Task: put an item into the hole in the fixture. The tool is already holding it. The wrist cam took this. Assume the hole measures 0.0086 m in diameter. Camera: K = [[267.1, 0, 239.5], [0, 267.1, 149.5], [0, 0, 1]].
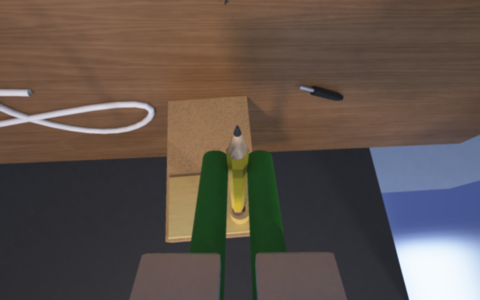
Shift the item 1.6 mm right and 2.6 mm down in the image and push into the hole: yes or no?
No. That move goes the wrong way. Swing the item's tail end 3° down in the image, pivoting on its leading end. Move the item 1.6 mm right and 2.6 mm up in the image. Then slide it straight in.

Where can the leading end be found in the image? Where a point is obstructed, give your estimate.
(237, 210)

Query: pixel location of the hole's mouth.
(239, 208)

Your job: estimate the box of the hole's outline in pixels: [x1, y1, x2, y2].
[234, 202, 245, 213]

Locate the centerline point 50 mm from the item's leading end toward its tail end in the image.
(237, 195)

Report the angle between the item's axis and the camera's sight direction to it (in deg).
10°

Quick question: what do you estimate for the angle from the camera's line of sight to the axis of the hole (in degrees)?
8°

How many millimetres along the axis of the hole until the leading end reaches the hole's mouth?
Hard to tell from nearly end-on: roughly 0 to 8 mm. A look from the side would help.

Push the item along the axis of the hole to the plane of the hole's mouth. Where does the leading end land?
(237, 211)
